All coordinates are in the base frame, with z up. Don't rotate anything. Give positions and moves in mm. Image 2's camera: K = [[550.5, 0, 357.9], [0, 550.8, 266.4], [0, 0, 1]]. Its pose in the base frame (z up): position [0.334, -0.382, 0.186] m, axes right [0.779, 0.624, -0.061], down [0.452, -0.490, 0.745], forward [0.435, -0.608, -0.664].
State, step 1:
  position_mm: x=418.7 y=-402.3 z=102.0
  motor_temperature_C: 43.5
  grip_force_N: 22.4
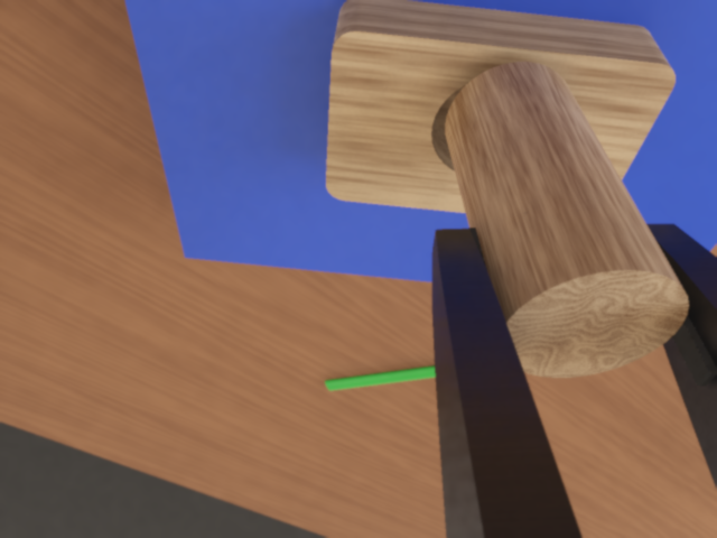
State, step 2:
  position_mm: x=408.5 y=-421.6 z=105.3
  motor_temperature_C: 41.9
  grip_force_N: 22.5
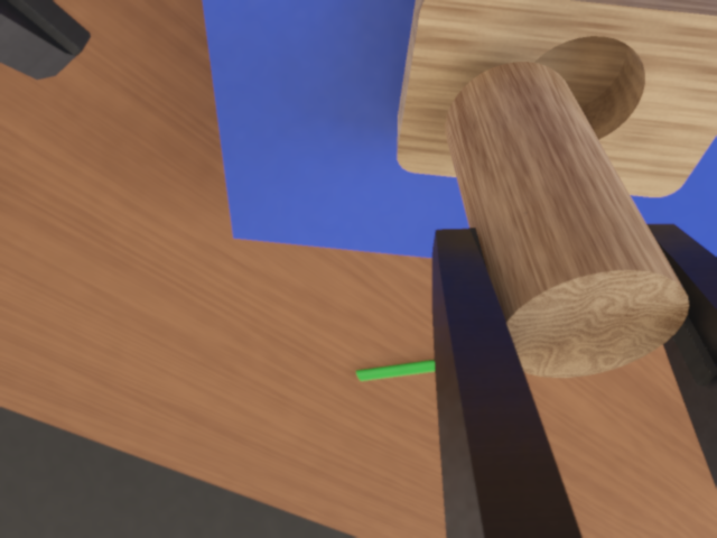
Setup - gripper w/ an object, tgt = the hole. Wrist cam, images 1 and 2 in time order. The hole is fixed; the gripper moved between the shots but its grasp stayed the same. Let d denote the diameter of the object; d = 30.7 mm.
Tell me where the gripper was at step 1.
x=418.7 y=-402.3 z=102.0
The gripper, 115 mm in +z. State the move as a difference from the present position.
x=0.0 y=0.0 z=115.0
